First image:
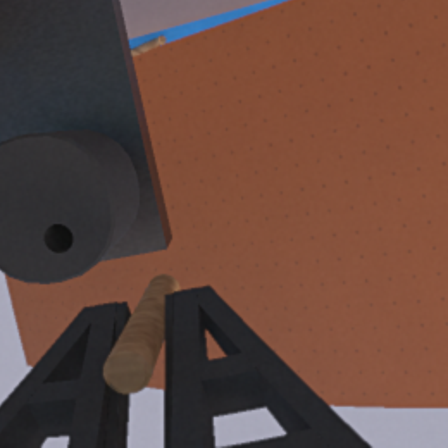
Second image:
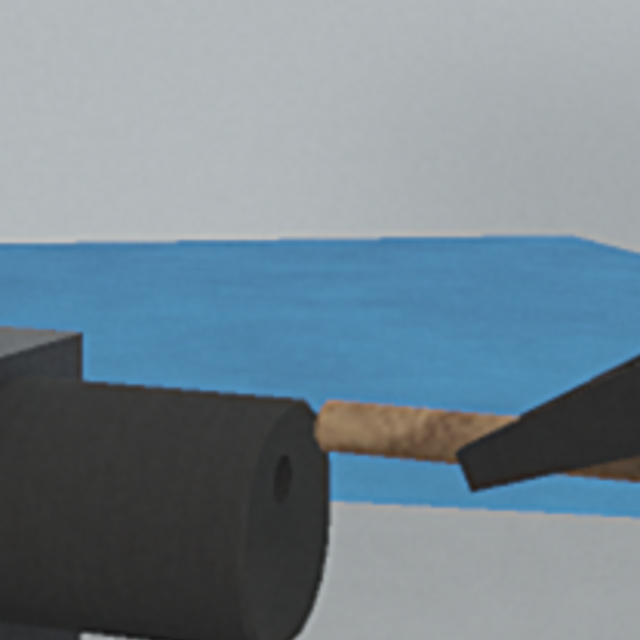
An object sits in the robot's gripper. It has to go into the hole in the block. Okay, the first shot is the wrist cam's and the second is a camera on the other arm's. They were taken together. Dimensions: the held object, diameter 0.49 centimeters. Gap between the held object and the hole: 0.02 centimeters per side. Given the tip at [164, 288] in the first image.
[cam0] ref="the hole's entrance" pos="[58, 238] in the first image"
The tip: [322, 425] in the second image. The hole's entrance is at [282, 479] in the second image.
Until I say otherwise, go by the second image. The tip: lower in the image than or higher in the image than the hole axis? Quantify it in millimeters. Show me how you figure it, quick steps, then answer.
Tip at [322, 425], hole at [282, 479]
Gap along the axis ≈ 10.4 mm
Pushed straight in, it lands at [219, 416]
Its miss has a component of 57.6 px toward the top of the picture
Scale that way ≈ 10.1 px/mm
Offset = 57.6 / 10.1 = 5.7 mm
So: 5.7 mm higher

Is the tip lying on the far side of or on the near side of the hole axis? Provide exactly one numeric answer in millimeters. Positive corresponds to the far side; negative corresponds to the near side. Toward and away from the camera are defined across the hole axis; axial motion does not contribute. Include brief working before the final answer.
The second image: tip at [322, 425], hole at [282, 479]
The first image: tip at [164, 288], hole at [58, 238]
Let g be the gap along the axis, d the offset away from the second image's camera, and s the offset downward in the second image
s ≈ -5.7 mm
In the second image it looks 3.2 mm out along the axis: 0.94 g + 0.34 d = 3.2
In the first image it looks -8.5 mm out along the axis: 0.31 g + 0.78 d - 0.55 s = -8.5
Solving: g = 10.3 mm, d = -19.0 mm
So: -19.0

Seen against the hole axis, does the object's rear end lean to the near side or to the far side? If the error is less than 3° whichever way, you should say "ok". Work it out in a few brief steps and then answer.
If it were straight, the object would be seen about 71° from end-on
It's seen about 71° from end-on
Its rear end leans 71 - 71 = 0°
So: ok
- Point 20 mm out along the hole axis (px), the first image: [23, 262]
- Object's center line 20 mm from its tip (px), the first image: [147, 326]
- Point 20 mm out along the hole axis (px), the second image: [472, 498]
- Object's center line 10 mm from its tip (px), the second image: [425, 435]
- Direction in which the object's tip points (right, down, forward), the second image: [-0.91, -0.09, 0.41]
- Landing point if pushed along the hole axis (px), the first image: [170, 273]
